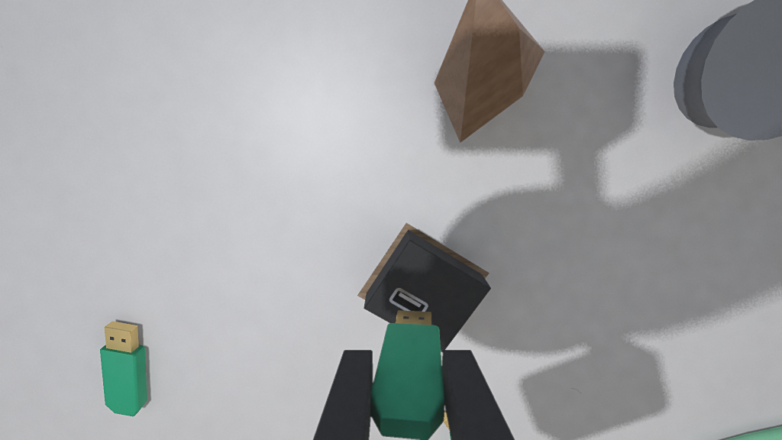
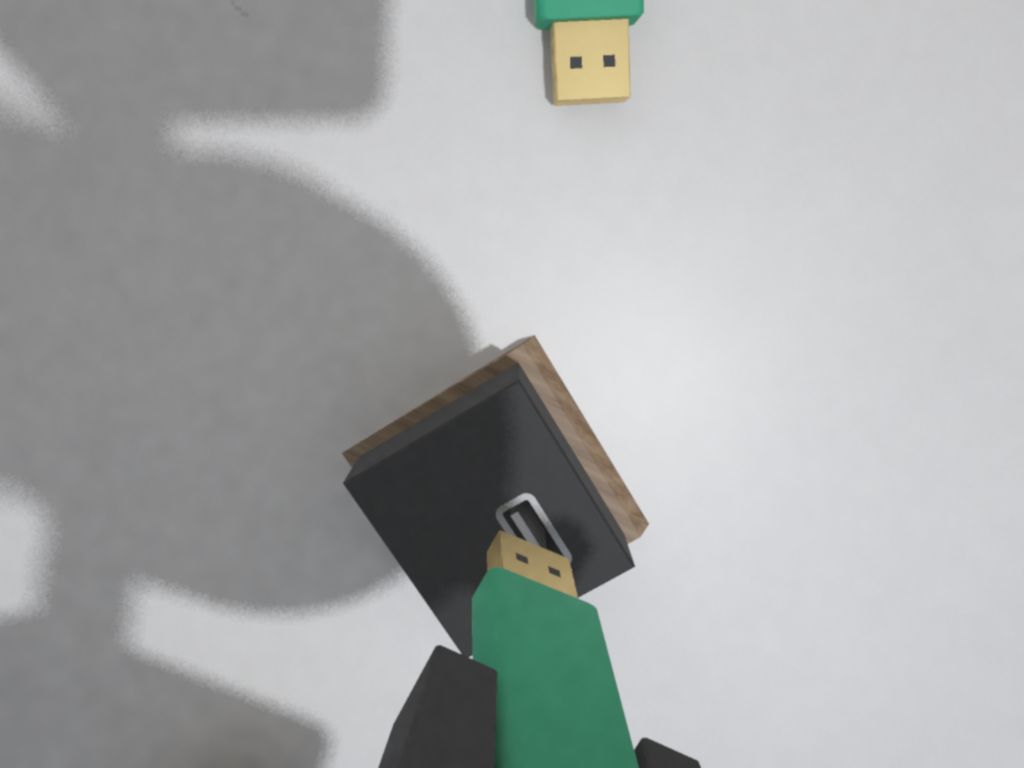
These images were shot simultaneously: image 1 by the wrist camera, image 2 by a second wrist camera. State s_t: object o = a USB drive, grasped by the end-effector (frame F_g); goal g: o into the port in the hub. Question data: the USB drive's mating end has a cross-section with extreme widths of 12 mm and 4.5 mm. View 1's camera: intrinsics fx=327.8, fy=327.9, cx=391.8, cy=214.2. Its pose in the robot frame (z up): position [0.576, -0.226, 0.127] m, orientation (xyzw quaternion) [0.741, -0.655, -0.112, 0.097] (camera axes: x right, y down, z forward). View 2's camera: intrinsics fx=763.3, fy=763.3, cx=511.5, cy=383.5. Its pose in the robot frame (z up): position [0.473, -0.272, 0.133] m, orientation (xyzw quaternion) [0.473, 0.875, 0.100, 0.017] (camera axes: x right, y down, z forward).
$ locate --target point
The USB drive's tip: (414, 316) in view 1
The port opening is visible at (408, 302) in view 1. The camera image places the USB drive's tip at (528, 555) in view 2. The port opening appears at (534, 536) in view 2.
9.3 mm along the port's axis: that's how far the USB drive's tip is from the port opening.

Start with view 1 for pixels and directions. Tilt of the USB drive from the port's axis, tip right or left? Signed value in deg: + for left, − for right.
-5
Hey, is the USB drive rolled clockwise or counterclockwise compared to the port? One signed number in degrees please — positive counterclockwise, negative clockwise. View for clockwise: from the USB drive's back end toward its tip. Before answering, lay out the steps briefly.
Across its tip, its midline runs from (397, 315) to (431, 317)
Matched to the port, that would run from (400, 307) to (428, 325)
So it's rolled about 32° counterclockwise
=> 32
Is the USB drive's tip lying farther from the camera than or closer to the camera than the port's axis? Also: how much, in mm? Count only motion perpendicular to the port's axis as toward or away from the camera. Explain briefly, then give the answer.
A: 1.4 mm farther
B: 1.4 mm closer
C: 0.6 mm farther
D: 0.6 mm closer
View 1: tip at (414, 316), port at (408, 302)
View 2: tip at (528, 555), port at (534, 536)
Let g be the gap along the axis, d the offset away from view 1's camera, and s the offset to the right in view 1
s ≈ 1.5 mm
In view 1 it looks 5.0 mm out along the axis: 0.48 g + 0.88 d - 0.01 s = 5.0
In view 2 it looks 2.8 mm out along the axis: 0.42 g - 0.83 d - 0.37 s = 2.8
Solving: g = 9.3 mm, d = 0.6 mm
=> C
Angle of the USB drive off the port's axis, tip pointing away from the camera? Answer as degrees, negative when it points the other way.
5
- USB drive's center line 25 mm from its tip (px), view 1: (411, 356)
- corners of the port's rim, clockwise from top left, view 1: (398, 290), (425, 305), (418, 315), (391, 300)
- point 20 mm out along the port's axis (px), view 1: (411, 332)
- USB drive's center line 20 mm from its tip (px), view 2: (540, 642)
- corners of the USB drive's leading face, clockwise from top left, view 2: (499, 529), (569, 558), (555, 581), (485, 552)
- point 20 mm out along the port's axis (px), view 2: (538, 597)
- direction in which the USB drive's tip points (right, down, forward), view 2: [-0.06, -0.34, 0.94]
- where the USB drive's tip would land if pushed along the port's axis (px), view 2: (526, 530)
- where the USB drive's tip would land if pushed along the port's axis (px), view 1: (412, 303)
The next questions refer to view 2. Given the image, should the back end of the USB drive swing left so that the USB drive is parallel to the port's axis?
yes
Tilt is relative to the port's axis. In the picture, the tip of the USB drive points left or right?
left
